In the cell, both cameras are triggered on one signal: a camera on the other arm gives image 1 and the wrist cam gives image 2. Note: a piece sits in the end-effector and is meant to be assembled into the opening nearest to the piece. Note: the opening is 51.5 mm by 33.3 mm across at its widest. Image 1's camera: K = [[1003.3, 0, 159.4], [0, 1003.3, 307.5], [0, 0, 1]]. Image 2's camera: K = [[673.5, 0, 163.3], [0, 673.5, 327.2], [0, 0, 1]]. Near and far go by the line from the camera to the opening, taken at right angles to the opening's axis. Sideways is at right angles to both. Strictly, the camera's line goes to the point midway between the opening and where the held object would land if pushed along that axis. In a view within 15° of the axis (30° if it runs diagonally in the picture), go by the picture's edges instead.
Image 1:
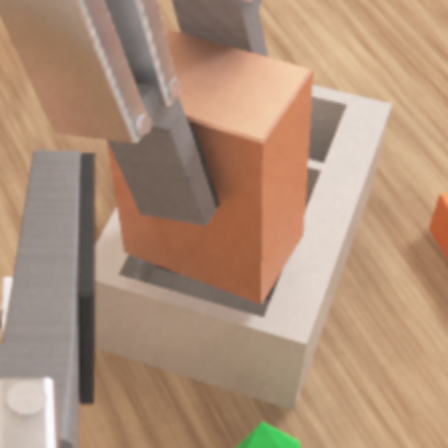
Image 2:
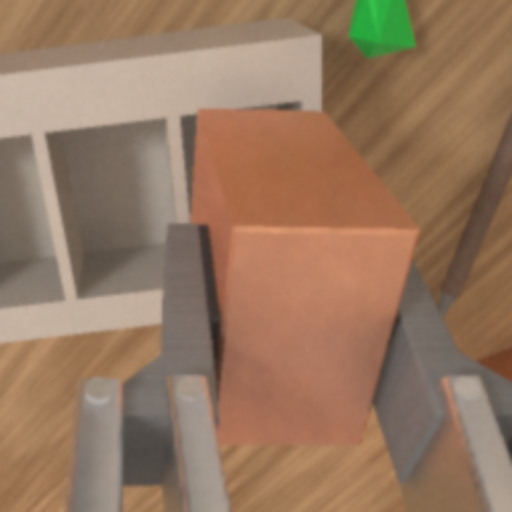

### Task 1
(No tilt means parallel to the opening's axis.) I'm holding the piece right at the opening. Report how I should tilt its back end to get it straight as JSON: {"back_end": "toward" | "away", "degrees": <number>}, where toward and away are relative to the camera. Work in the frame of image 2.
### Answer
{"back_end": "toward", "degrees": 3}
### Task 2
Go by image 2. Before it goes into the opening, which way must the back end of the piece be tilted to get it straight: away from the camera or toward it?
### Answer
The back end must be tilted 3° toward the camera.
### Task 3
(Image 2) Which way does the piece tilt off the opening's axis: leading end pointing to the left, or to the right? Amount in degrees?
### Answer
right, 2°
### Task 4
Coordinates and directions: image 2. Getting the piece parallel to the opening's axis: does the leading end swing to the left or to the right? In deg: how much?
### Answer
left, 2°
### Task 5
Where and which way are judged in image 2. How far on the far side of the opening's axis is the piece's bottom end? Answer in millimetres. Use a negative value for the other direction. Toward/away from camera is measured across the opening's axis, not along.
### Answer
-2
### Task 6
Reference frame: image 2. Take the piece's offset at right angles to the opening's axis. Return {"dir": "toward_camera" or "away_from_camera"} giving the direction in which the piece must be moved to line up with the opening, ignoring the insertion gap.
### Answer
{"dir": "away_from_camera"}
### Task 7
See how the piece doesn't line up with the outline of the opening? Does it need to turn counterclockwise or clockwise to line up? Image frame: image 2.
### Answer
counterclockwise
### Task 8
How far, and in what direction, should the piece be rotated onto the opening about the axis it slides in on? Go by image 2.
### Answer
8 degrees counterclockwise
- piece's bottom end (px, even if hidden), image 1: (213, 245)
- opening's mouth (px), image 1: (206, 259)
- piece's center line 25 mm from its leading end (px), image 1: (211, 192)
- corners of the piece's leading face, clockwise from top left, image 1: (171, 192), (300, 237), (260, 303), (127, 253)
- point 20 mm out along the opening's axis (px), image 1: (207, 220)
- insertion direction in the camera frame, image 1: [0.01, 0.58, 0.81]
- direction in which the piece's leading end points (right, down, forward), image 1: [0.07, 0.61, 0.79]
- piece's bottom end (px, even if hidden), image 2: (250, 201)
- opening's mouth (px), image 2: (245, 199)
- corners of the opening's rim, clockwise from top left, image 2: (179, 115), (302, 100), (303, 272), (195, 285)
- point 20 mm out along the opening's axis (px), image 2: (257, 224)
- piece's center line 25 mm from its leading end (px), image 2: (265, 242)
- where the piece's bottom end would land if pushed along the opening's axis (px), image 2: (245, 191)
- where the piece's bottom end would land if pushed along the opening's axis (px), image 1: (213, 261)
